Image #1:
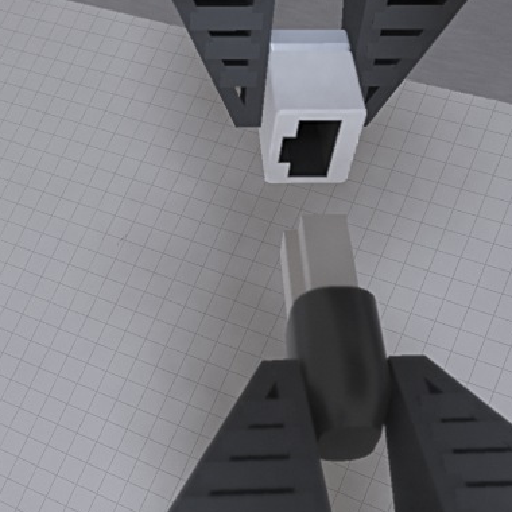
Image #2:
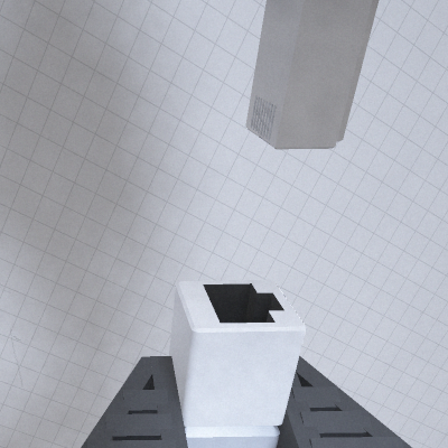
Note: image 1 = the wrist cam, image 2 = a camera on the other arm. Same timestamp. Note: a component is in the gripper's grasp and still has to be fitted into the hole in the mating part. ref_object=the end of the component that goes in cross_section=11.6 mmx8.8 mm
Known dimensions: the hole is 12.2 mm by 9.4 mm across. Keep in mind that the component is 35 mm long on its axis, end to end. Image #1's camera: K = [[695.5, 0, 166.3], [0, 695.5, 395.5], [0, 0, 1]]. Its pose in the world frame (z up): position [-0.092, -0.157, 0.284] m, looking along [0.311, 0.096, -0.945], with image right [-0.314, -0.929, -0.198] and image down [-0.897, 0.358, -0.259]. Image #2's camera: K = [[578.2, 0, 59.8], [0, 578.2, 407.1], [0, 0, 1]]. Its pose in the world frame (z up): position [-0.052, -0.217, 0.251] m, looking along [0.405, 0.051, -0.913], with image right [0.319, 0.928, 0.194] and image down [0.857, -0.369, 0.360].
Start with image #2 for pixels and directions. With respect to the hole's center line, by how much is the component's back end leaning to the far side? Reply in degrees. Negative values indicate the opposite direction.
0.4
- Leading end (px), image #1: [316, 240]
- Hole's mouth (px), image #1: [313, 149]
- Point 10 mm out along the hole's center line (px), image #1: [321, 191]
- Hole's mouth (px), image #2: [236, 302]
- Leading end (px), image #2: [286, 138]
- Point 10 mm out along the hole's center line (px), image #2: [248, 232]
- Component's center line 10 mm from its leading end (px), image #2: [307, 37]
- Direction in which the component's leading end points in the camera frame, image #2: [0.01, 0.81, 0.59]
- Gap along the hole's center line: 21 mm
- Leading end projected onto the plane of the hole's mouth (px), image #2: [255, 304]
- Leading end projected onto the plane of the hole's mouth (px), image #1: [300, 145]
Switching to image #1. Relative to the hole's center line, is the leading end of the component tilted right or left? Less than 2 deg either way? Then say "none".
none
